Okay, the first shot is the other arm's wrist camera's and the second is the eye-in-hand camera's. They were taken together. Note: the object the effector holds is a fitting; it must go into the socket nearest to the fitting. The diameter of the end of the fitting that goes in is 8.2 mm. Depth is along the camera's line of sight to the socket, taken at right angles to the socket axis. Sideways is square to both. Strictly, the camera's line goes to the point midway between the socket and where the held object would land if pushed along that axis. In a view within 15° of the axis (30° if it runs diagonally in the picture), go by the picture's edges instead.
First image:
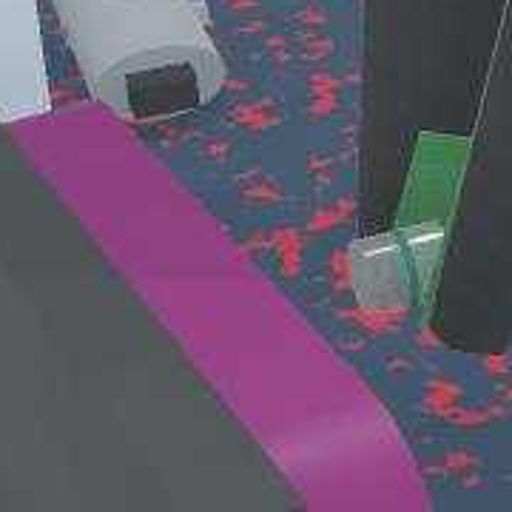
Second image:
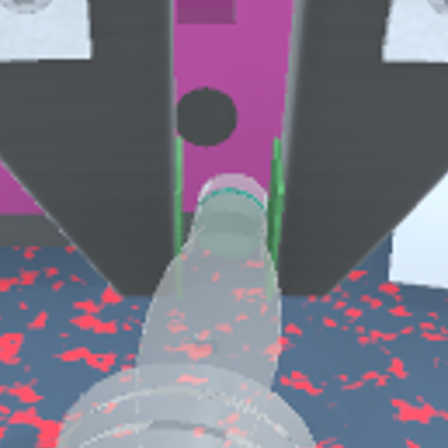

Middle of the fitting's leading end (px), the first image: [358, 279]
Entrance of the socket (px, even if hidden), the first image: [149, 360]
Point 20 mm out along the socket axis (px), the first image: [323, 305]
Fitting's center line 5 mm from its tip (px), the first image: [402, 268]
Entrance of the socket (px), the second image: [205, 117]
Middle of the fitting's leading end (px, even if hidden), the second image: [234, 203]
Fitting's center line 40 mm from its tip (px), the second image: [196, 419]
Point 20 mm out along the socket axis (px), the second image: [208, 181]
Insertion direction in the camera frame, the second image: [0.00, -0.48, 0.88]
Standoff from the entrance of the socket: 25.6 mm
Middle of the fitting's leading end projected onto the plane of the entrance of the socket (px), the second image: [226, 118]
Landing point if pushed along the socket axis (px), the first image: [139, 349]
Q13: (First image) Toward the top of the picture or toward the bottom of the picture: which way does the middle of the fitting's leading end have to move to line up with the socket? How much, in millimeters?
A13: Down, 1.4 mm
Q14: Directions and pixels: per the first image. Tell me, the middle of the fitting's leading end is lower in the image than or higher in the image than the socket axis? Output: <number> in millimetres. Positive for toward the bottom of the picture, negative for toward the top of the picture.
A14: -1.4
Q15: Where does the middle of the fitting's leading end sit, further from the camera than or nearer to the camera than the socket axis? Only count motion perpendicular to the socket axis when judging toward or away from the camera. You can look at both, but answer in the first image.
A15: Further
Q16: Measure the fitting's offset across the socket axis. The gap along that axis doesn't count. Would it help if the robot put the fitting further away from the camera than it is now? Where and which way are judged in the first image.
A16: No
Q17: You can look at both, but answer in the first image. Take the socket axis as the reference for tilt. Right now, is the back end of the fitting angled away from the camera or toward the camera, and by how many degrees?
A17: Toward the camera, 6 degrees
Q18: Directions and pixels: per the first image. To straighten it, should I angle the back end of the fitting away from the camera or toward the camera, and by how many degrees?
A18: Away from the camera, 6 degrees
